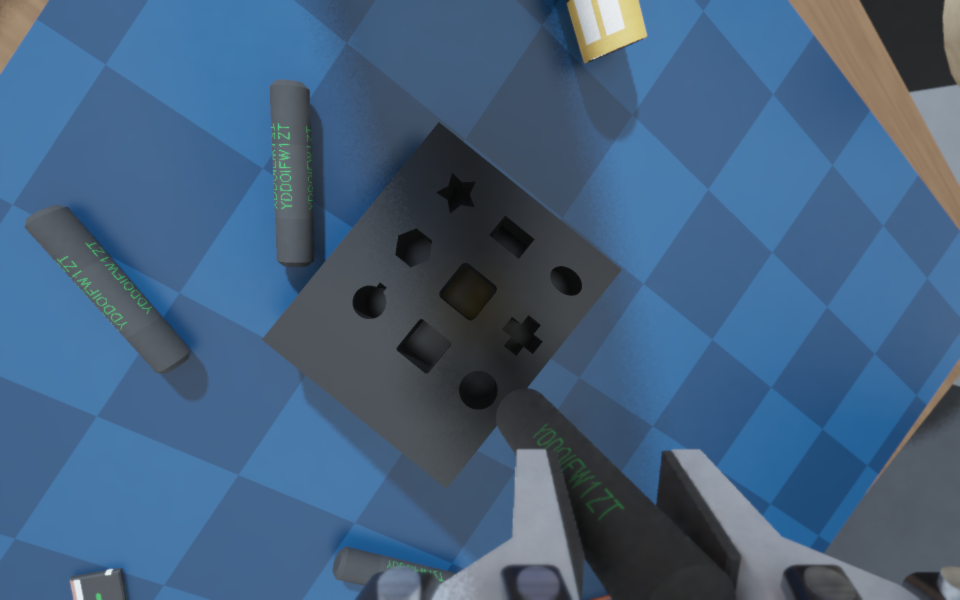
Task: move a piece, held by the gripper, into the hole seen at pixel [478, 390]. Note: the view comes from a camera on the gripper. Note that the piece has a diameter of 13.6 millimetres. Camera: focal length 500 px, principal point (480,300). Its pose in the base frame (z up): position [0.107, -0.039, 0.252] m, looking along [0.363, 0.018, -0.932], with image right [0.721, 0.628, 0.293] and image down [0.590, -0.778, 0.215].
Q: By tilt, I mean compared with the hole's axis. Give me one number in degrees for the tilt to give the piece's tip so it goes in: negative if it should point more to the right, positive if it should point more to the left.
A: -14°
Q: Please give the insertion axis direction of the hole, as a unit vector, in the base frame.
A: [0.36, 0.00, -0.93]
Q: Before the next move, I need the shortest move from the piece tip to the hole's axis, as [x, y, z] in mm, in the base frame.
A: [-4.9, -9.2, -1.9]
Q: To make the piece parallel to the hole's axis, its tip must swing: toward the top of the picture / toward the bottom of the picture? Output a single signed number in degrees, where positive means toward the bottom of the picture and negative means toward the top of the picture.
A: 11
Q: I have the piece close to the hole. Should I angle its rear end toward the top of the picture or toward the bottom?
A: Top
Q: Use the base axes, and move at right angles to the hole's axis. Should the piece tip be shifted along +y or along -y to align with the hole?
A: -y
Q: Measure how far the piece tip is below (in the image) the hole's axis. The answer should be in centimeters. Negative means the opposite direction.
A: -0.4
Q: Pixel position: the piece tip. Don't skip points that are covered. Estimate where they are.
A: (520,411)
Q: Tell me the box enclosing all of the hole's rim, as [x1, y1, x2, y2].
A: [459, 370, 497, 409]
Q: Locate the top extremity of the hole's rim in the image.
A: (478,370)
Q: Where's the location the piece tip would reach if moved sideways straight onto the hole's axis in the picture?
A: (479,427)
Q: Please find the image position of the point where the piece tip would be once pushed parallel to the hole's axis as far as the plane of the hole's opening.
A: (506,379)
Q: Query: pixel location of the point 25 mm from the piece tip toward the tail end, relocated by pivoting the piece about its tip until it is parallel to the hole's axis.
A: (531,438)
